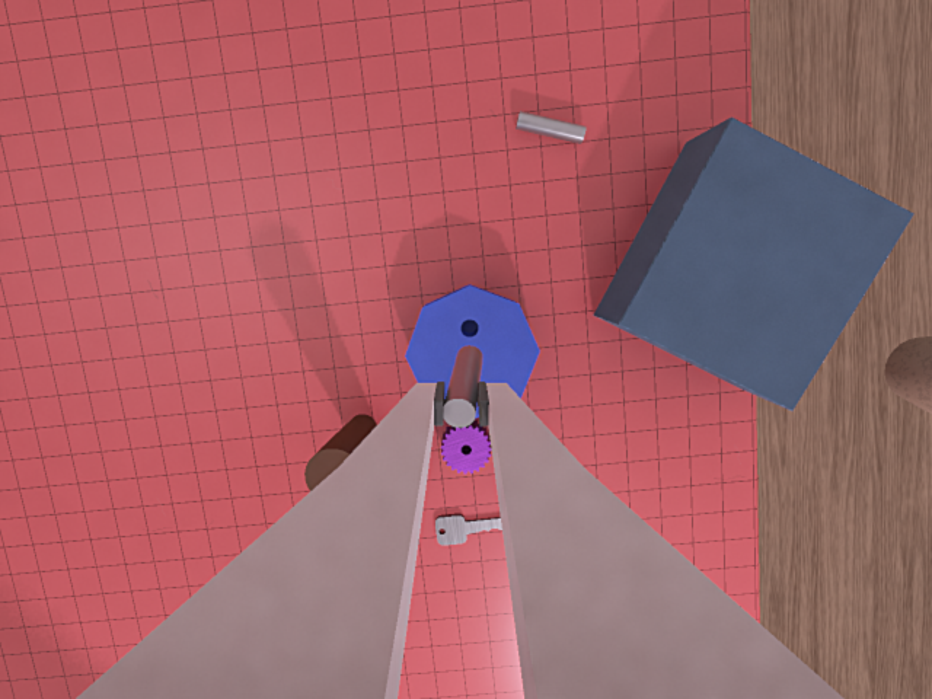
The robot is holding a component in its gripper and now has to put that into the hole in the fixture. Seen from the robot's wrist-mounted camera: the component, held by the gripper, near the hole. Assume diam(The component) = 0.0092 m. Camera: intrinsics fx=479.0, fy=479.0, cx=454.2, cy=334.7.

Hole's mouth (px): (469, 328)
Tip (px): (469, 357)
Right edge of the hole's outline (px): (478, 328)
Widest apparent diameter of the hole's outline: 18 px
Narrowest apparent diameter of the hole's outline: 18 px
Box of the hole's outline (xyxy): [460, 319, 478, 337]
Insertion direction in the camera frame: [0.02, -0.14, 0.99]
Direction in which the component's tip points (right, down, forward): [0.11, -0.38, 0.92]
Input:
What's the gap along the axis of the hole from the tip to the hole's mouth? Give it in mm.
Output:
Can't tell exactly from nearly end-on: probably 70 to 96 mm. A look from the side would help.
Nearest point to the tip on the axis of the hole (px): (473, 361)
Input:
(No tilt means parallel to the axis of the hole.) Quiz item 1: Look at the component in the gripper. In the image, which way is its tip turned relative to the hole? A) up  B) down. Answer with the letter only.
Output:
A
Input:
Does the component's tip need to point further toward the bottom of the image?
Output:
Yes
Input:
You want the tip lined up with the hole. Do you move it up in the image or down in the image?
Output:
Down
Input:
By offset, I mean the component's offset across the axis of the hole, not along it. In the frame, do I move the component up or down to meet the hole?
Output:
down
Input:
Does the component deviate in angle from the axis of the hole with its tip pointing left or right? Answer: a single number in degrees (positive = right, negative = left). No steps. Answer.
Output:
6
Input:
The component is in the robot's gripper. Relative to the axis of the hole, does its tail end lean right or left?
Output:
Left
